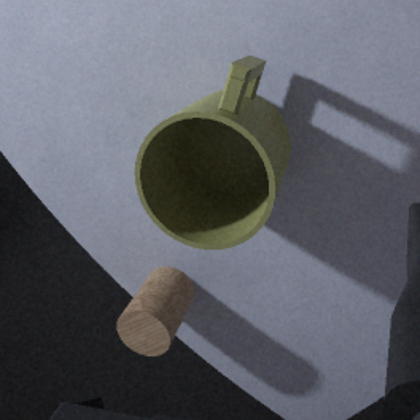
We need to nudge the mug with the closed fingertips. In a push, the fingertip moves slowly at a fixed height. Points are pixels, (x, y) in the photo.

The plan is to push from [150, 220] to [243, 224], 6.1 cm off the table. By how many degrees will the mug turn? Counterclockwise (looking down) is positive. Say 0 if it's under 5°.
38
